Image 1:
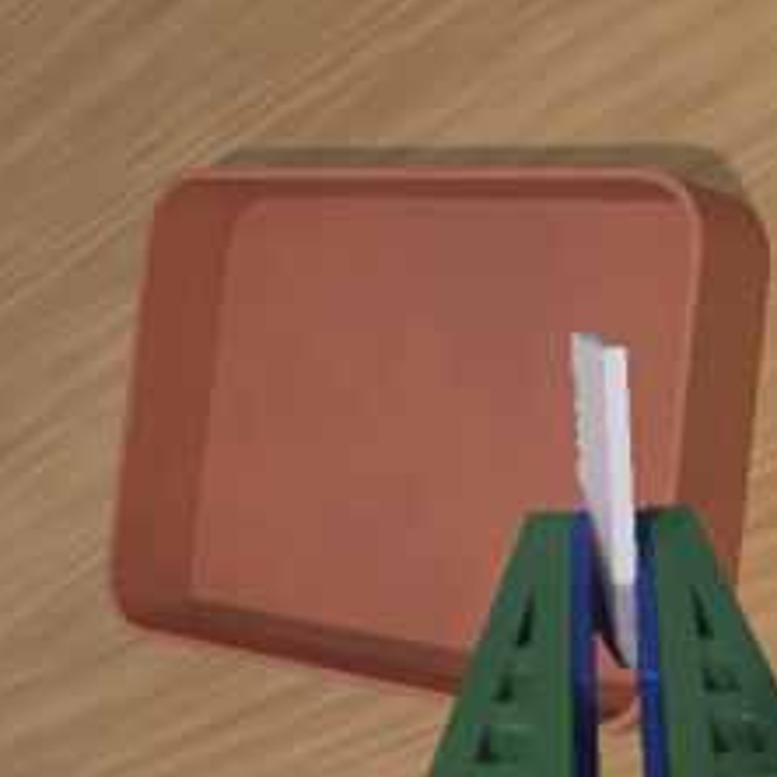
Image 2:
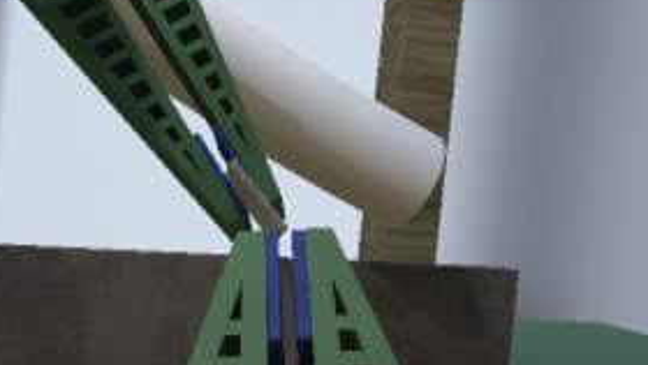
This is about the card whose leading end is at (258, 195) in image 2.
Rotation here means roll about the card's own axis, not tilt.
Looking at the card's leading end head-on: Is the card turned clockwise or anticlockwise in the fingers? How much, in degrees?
8.4° anticlockwise
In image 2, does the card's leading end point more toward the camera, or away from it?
toward
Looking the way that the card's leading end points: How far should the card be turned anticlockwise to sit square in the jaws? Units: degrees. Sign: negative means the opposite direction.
8.4
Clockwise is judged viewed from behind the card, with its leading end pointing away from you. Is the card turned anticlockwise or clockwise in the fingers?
clockwise
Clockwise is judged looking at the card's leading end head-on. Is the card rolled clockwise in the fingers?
no
